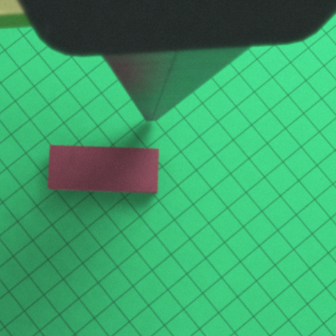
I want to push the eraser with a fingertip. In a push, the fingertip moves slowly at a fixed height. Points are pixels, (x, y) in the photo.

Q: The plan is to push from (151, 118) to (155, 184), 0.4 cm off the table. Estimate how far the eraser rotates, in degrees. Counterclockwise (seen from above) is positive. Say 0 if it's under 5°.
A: -30
